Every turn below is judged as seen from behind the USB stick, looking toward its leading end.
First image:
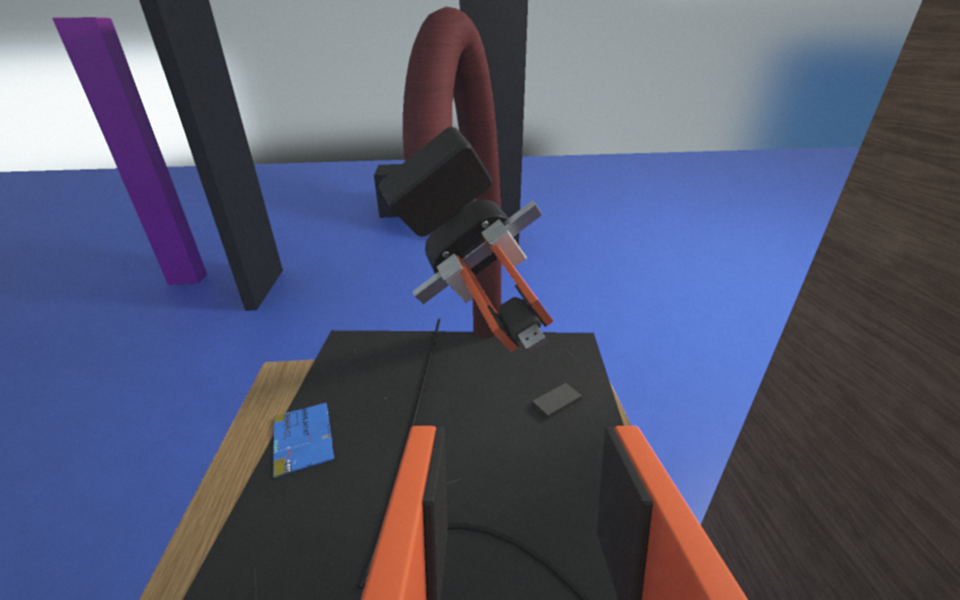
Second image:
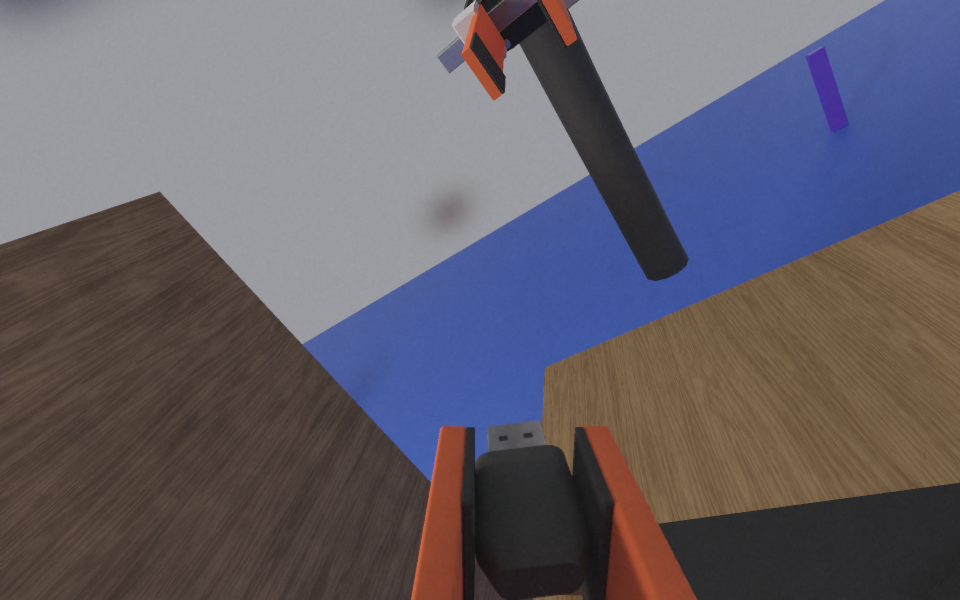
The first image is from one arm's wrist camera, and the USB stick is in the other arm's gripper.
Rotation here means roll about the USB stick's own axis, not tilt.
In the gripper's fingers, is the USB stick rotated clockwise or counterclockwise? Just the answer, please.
Counterclockwise
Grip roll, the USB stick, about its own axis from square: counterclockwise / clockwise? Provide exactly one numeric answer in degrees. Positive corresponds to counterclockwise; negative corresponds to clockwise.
+7
